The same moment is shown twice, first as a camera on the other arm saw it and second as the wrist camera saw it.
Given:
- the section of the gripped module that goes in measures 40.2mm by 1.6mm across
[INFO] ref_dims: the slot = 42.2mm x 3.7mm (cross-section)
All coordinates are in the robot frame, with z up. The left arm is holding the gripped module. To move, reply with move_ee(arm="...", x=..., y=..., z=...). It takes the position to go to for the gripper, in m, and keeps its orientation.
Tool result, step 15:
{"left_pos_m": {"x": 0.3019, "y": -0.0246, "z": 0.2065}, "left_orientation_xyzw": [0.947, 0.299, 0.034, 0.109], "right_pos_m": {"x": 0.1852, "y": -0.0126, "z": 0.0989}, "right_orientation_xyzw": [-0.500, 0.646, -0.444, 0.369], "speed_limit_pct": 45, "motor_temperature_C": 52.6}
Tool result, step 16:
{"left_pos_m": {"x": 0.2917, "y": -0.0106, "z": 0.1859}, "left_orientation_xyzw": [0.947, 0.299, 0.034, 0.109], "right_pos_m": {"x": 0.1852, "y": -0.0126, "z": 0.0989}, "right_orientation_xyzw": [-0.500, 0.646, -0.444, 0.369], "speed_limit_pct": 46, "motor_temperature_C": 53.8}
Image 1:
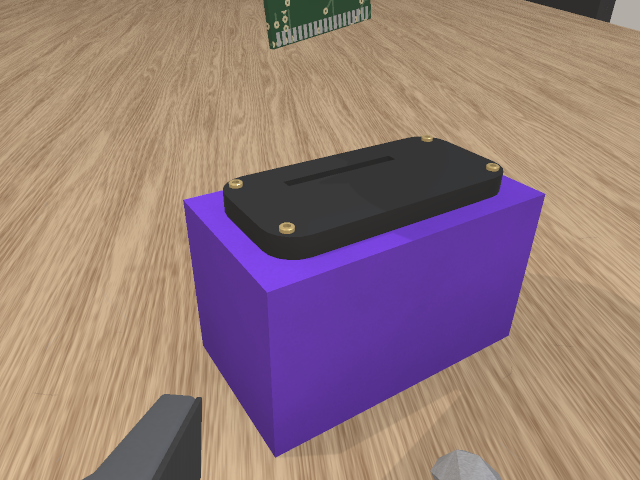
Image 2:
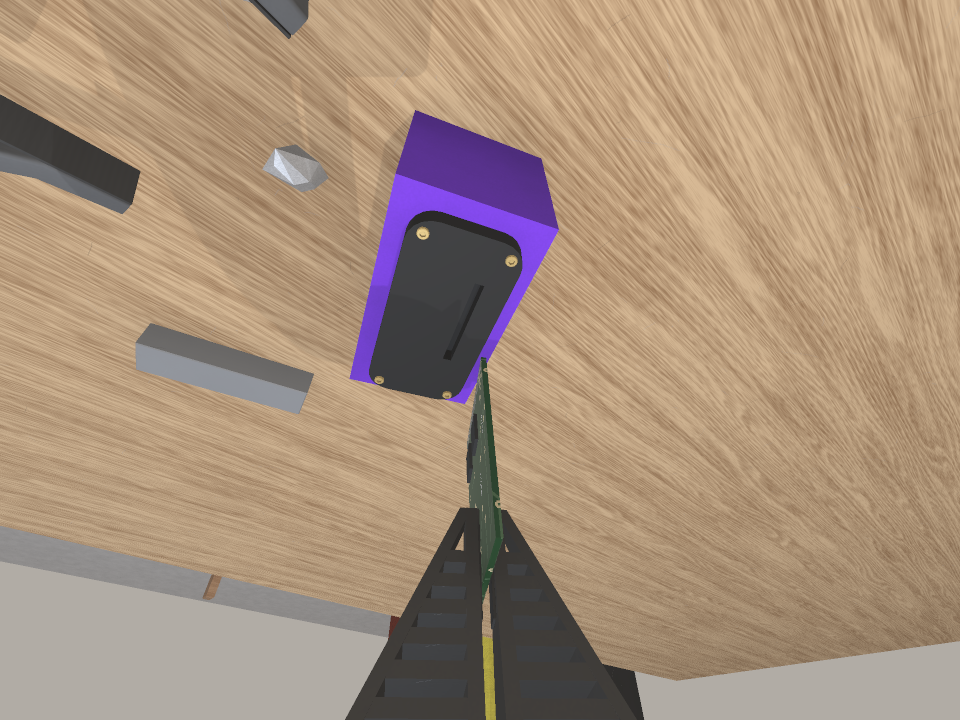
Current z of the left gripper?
0.1859
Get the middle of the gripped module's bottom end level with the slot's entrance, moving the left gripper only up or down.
move_ee(arm="left", x=0.2917, y=-0.0106, z=0.1436)
